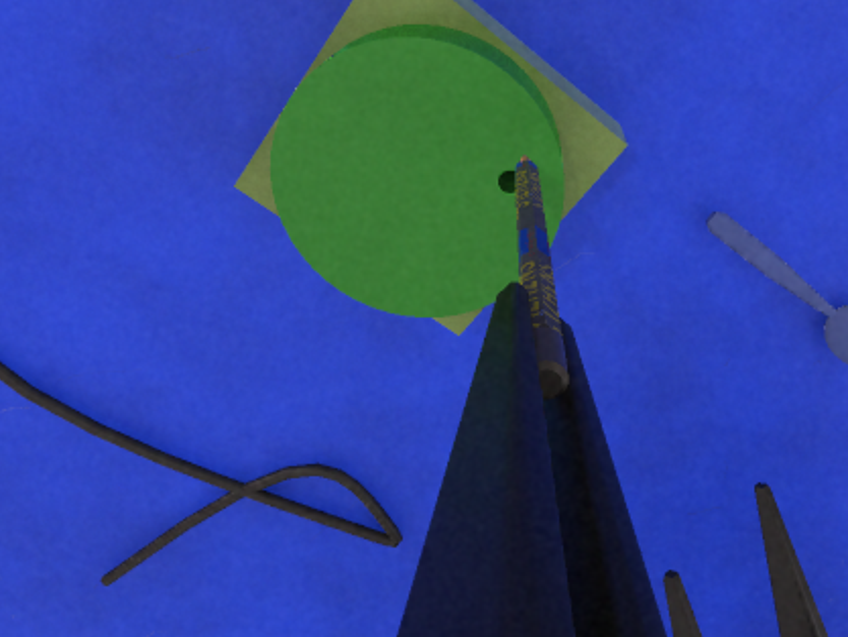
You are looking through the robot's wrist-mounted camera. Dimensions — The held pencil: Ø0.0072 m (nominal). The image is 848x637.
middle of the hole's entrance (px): [509, 182]
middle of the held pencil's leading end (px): [524, 155]
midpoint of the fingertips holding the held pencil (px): [534, 309]
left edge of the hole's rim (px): [498, 181]
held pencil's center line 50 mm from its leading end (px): [529, 208]
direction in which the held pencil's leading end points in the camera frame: [-0.04, -0.45, 0.89]
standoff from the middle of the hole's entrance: 10 mm
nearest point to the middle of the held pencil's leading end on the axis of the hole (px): [508, 193]
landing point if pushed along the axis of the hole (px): [525, 145]

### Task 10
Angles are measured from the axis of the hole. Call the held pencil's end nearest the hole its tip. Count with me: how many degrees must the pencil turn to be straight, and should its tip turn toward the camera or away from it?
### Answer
2 degrees, toward the camera.

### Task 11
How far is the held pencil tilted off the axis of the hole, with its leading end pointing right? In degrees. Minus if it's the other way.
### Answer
-2

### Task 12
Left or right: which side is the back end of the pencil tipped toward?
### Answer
Right

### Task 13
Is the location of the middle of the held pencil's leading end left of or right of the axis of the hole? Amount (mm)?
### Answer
right, 4 mm

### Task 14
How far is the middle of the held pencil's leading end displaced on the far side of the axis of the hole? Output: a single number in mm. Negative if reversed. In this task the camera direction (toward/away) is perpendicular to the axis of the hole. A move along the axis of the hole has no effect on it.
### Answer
-13

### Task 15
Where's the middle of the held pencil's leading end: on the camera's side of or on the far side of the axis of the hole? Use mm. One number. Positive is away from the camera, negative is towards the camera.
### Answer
-13
